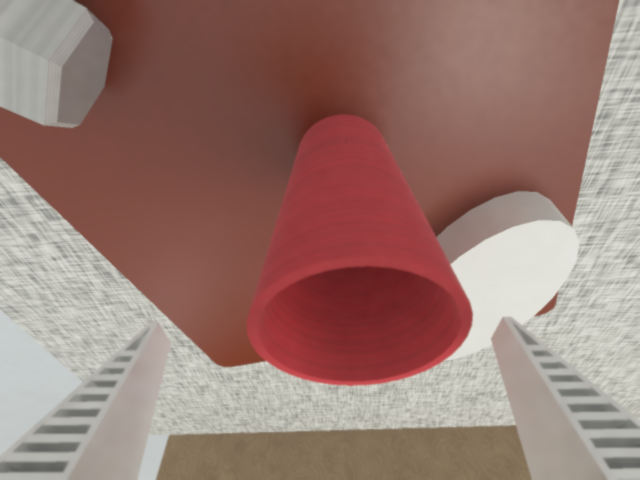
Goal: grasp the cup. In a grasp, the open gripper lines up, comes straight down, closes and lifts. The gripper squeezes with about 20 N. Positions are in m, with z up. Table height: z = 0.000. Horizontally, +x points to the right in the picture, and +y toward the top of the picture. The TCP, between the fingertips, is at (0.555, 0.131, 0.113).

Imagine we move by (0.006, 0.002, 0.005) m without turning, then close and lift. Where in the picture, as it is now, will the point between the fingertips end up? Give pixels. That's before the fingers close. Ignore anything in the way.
(349, 341)

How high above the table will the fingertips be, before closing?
0.118 m

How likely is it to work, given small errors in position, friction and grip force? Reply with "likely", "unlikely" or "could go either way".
unlikely

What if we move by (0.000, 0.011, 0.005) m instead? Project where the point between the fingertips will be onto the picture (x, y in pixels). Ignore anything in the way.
(330, 324)

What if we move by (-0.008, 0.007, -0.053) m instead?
(309, 214)

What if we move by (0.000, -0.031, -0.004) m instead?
(327, 366)

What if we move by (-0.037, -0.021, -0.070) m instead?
(253, 235)

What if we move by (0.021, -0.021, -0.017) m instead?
(379, 322)

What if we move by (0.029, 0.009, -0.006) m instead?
(418, 299)

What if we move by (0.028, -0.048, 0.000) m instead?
(394, 395)
